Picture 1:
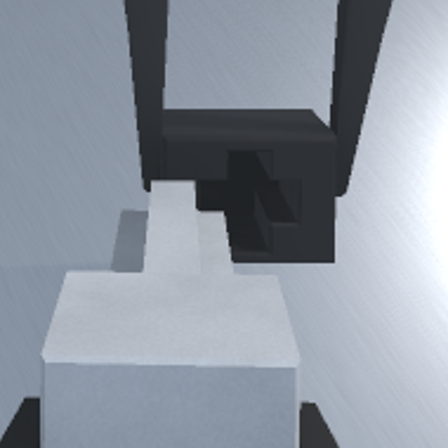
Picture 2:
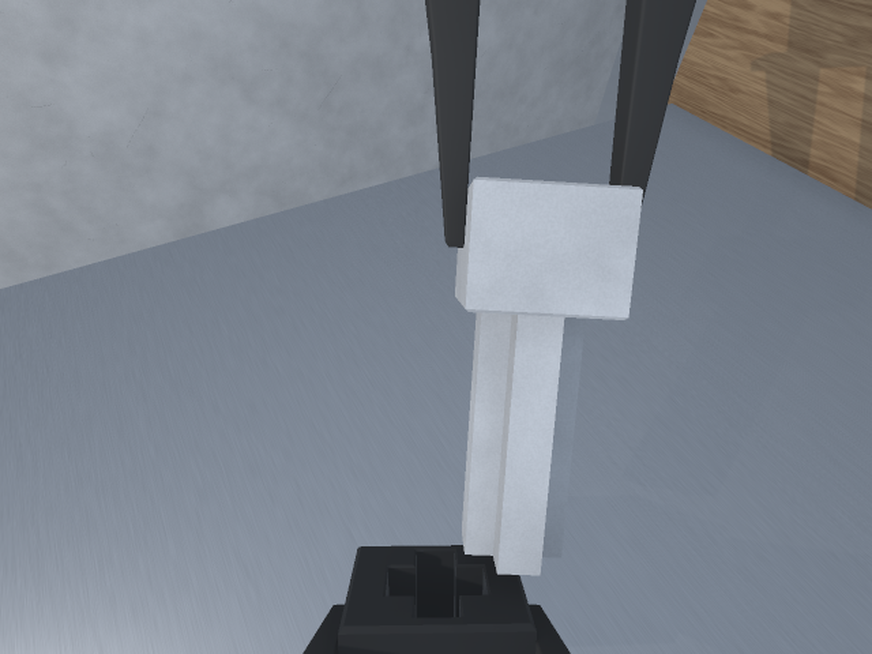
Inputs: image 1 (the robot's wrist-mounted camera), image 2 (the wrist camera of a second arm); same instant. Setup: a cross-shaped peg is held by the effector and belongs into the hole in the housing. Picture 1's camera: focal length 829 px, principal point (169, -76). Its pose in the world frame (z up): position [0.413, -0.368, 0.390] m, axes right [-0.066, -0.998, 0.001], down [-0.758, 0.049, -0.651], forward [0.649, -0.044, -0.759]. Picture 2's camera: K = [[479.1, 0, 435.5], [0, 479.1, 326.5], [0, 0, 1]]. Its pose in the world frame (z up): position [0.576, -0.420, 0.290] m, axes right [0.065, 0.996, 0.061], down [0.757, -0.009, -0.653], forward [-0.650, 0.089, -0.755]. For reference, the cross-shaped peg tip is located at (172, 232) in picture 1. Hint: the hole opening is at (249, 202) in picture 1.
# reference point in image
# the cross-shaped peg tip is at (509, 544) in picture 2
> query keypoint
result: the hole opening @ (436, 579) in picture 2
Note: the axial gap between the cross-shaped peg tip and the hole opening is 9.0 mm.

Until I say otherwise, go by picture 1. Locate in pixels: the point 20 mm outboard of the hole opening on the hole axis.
(257, 222)
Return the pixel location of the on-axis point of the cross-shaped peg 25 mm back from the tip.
(171, 261)
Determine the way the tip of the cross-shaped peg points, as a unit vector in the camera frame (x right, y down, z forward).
[0.01, -0.01, 1.00]
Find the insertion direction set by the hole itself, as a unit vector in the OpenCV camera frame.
[-0.04, -0.01, 1.00]
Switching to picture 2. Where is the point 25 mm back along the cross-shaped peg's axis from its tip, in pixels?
(514, 483)
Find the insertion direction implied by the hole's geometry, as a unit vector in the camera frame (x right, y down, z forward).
[0.00, 0.99, 0.14]
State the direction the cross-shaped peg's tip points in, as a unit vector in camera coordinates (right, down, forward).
[-0.06, 0.99, 0.14]
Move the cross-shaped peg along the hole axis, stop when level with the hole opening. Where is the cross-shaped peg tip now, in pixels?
(509, 565)
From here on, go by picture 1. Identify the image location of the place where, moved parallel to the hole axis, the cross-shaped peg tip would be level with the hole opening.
(171, 223)
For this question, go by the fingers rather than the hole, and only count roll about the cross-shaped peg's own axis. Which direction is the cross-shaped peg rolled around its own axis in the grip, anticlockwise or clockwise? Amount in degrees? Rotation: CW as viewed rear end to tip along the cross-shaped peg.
0.0°
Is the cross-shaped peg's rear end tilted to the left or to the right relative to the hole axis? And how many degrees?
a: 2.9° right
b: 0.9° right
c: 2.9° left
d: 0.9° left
c
